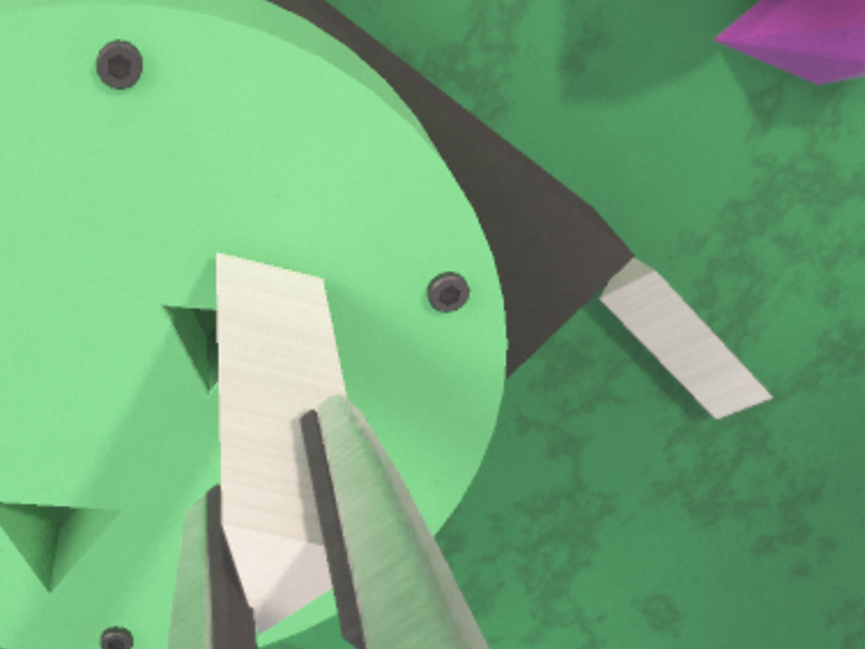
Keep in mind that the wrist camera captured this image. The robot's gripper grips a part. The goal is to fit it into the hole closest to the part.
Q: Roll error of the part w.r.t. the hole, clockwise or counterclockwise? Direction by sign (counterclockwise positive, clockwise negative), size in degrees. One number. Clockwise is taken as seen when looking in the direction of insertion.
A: -10

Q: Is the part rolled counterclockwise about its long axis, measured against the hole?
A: No

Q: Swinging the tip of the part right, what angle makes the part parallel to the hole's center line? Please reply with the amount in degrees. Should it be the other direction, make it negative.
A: -1

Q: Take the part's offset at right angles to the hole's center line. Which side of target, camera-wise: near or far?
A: Near.

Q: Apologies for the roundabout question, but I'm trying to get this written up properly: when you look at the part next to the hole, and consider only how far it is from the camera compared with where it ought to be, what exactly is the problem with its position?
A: It's too close to the camera

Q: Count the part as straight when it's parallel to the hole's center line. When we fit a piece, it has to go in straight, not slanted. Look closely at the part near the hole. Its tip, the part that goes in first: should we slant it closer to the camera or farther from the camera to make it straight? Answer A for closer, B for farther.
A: B

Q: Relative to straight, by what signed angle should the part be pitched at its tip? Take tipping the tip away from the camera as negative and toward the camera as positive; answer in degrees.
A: -2°

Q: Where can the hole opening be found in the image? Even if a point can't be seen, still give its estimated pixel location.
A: (215, 339)

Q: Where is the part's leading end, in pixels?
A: (259, 292)

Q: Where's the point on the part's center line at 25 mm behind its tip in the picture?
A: (269, 389)

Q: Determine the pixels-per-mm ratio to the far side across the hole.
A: 5.6

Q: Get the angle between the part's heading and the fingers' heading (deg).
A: 3

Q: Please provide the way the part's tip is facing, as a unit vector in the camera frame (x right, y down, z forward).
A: [0.02, -0.56, 0.83]

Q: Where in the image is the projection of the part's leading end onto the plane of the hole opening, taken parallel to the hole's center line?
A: (259, 287)

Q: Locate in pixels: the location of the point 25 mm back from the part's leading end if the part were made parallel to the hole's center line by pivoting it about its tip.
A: (273, 385)
